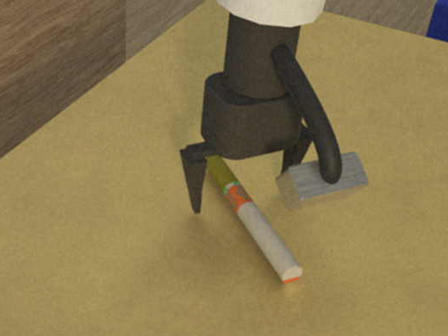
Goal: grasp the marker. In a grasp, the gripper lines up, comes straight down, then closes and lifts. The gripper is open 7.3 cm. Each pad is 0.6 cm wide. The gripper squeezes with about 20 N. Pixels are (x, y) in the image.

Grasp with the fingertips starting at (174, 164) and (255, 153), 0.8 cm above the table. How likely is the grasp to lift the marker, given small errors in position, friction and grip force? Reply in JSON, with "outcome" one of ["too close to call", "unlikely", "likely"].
{"outcome": "too close to call"}
